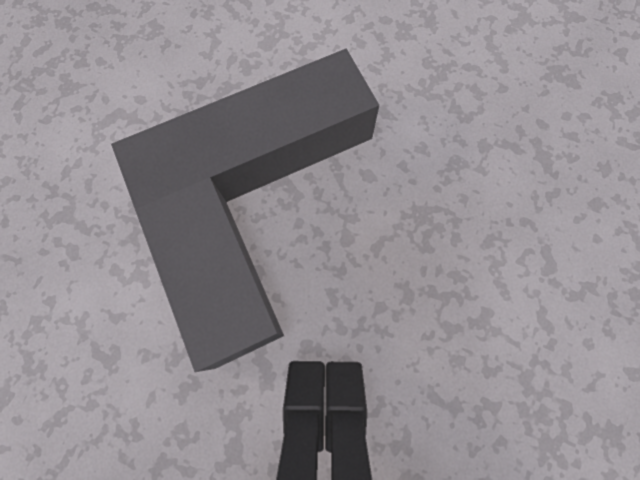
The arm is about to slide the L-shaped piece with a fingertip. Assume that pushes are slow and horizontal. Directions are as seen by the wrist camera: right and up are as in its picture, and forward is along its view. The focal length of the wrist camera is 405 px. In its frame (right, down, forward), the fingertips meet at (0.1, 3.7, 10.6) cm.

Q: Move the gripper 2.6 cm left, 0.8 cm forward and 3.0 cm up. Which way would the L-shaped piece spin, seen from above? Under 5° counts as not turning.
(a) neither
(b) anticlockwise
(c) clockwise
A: c

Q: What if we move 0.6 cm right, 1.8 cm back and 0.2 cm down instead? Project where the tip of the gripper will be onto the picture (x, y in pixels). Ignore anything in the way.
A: (351, 420)
